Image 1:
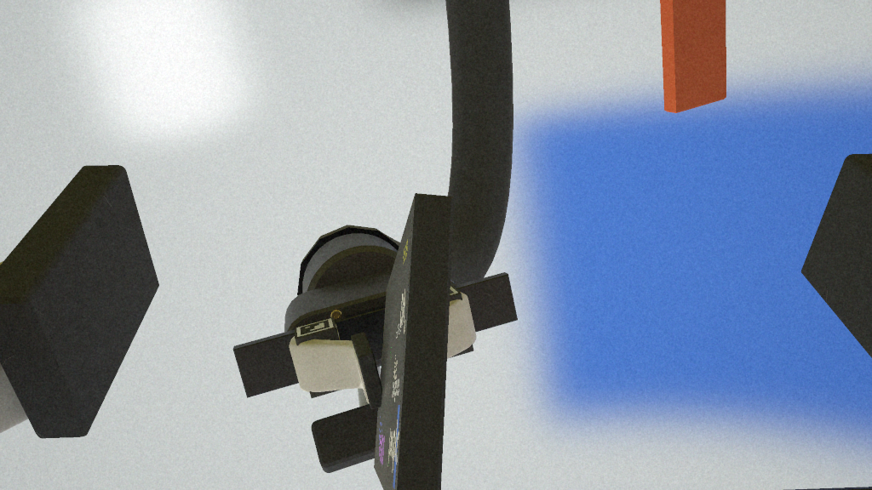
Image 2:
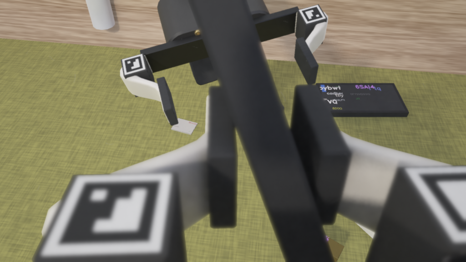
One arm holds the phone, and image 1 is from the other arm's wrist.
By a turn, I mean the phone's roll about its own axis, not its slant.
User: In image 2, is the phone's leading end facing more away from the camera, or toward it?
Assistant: Away
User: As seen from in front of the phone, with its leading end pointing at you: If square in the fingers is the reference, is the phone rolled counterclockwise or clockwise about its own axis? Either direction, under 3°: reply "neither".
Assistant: Clockwise
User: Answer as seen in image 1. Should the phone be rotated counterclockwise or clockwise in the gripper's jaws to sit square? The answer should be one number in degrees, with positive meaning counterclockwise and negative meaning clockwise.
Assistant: 19
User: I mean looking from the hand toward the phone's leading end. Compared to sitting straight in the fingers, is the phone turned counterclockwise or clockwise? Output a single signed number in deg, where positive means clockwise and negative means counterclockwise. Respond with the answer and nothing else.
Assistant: -19
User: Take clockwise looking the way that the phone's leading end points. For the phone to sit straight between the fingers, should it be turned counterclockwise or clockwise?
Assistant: Clockwise
